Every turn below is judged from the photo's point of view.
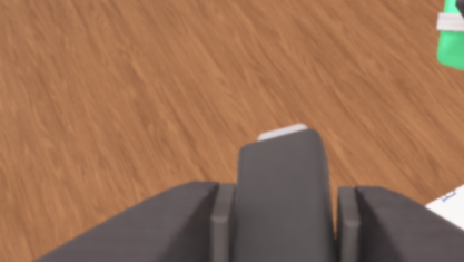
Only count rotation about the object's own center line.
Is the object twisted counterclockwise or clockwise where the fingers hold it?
Counterclockwise
